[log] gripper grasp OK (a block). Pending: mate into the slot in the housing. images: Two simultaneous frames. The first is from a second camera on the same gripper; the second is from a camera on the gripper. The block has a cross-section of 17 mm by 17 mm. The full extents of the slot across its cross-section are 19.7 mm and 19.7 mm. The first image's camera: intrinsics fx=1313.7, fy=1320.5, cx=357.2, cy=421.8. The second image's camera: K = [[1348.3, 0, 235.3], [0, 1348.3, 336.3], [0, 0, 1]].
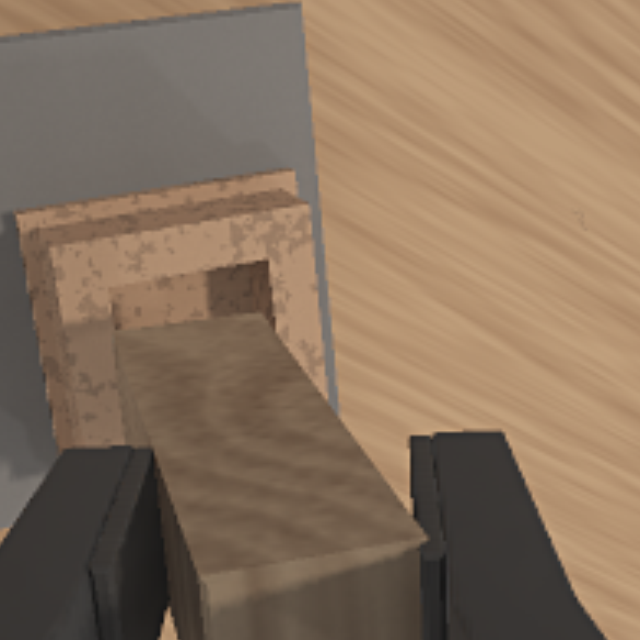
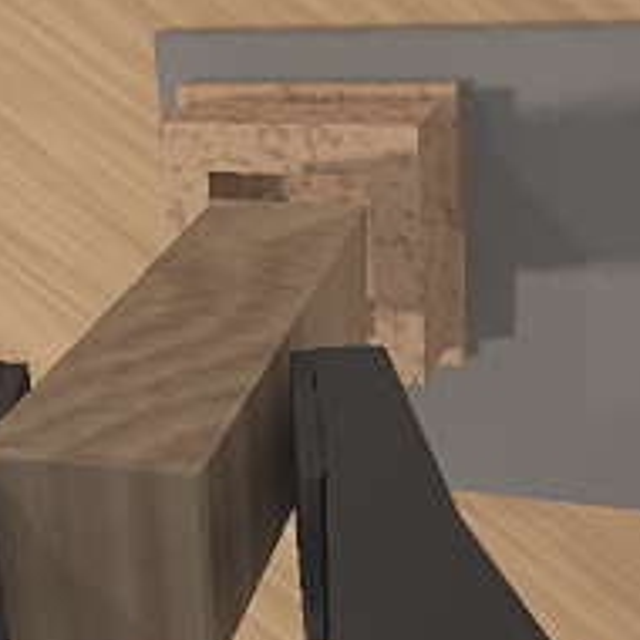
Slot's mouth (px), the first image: (200, 351)
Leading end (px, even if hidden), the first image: (193, 391)
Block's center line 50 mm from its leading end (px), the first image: (291, 595)
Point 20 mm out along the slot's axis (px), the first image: (247, 403)
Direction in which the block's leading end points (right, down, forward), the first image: [-0.27, -0.35, 0.90]
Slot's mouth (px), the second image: (291, 254)
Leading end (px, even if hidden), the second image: (292, 274)
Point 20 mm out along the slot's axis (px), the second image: (230, 317)
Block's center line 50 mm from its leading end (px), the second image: (144, 493)
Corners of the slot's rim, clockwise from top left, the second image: (207, 171), (368, 176), (375, 336), (221, 325)
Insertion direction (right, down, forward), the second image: [0.36, -0.39, 0.85]
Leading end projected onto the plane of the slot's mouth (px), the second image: (319, 245)
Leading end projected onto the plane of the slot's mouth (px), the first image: (173, 366)
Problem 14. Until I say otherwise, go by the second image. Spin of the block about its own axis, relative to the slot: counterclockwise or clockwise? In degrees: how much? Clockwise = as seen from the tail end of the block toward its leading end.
Clockwise, 2 degrees
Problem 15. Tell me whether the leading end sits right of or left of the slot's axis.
Right
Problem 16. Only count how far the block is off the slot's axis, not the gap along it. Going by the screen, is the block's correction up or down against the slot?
The correction is down on the screen.
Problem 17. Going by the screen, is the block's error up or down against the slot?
The error is up on the screen.
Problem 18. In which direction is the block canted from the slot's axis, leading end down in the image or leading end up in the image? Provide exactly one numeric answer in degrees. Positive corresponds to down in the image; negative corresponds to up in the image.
1
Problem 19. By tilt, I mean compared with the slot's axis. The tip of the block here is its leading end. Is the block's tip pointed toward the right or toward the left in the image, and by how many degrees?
Toward the left, 5°
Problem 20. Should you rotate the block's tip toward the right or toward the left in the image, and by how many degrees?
Toward the right, 5°
